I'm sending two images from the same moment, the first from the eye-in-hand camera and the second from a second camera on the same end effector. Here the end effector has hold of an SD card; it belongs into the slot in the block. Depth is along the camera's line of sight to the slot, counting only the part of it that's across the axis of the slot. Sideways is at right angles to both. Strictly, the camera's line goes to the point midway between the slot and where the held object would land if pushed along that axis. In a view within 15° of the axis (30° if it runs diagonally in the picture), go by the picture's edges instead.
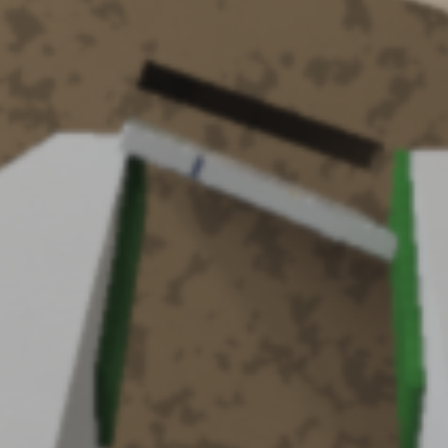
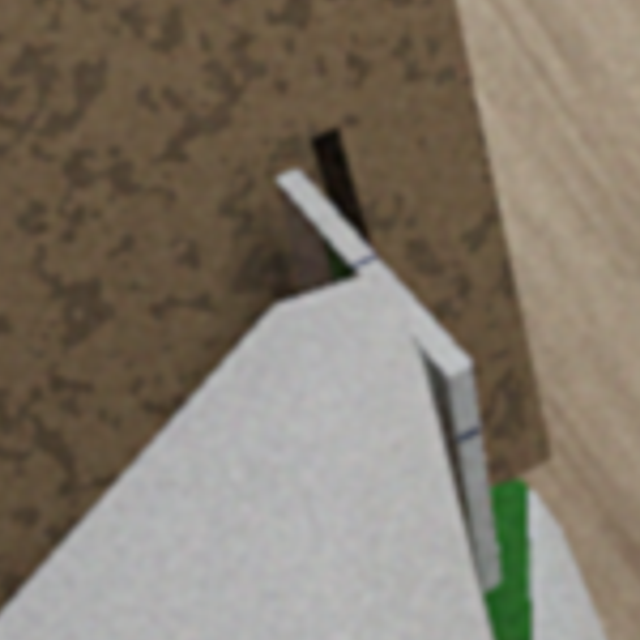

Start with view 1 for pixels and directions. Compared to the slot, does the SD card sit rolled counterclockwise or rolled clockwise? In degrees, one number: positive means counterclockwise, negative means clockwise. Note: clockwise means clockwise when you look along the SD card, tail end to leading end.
-3
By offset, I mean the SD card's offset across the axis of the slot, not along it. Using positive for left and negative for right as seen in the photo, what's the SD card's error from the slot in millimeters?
+1.9 mm
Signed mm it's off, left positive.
1.9 mm
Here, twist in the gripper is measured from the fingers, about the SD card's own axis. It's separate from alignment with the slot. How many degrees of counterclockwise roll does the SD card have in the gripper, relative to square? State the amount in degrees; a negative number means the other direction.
-20
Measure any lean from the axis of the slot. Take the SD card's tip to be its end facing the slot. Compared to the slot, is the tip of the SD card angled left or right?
Left.
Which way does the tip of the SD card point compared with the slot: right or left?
Left
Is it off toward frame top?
No
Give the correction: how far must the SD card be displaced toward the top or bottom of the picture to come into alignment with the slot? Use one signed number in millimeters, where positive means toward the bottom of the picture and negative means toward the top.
-5.6 mm
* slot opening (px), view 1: [260, 116]
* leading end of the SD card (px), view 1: [240, 174]
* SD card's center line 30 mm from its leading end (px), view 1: [258, 191]
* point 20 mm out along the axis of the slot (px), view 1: [258, 114]
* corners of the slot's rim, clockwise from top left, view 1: [145, 58], [385, 144], [374, 173], [135, 88]
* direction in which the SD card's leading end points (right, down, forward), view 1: [-0.03, -0.05, 1.00]
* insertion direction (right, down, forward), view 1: [0.03, -0.03, 1.00]
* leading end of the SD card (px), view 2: [308, 278]
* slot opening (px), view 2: [354, 241]
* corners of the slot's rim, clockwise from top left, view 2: [309, 137], [338, 125], [395, 335], [369, 348]
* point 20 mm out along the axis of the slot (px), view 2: [451, 341]
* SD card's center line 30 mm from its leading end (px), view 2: [463, 470]
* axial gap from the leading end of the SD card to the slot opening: 0.0022 m
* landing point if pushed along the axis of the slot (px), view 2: [299, 268]
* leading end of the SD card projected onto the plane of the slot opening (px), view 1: [241, 173]
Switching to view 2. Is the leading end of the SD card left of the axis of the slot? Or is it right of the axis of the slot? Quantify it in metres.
left, 0.0055 m
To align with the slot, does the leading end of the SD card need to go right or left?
right
